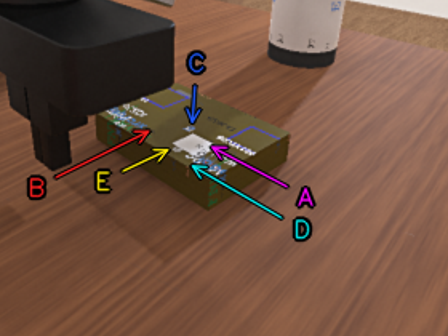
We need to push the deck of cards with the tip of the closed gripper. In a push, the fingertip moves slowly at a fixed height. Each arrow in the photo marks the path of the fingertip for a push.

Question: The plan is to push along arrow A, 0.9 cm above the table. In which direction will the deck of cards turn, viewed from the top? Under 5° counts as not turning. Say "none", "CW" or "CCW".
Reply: none
